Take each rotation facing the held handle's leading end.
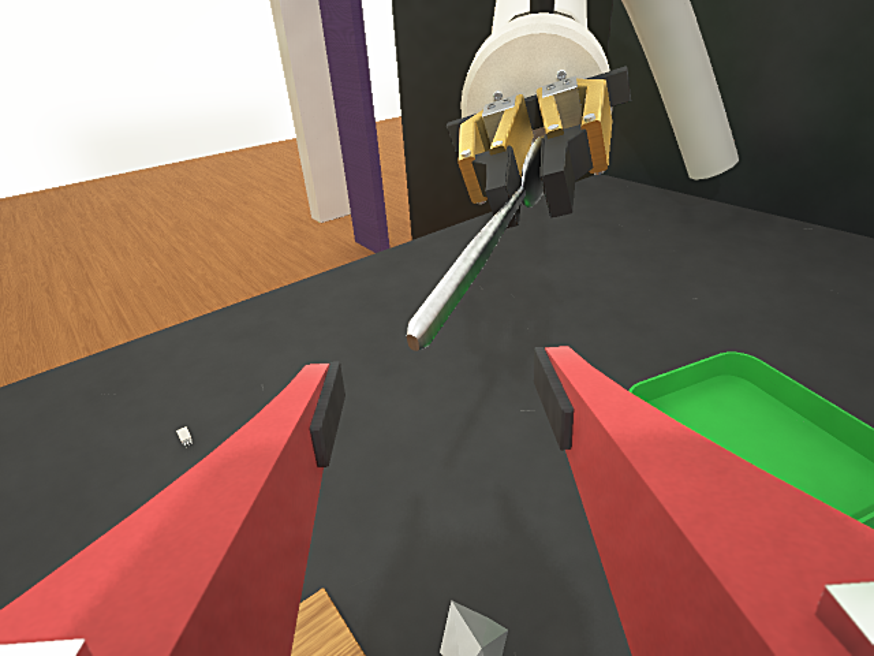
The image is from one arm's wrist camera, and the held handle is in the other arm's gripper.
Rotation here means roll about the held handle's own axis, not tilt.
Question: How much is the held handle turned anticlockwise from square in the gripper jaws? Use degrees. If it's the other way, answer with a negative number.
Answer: -12
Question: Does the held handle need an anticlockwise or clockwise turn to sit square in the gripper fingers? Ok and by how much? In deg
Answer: Anticlockwise, 12°
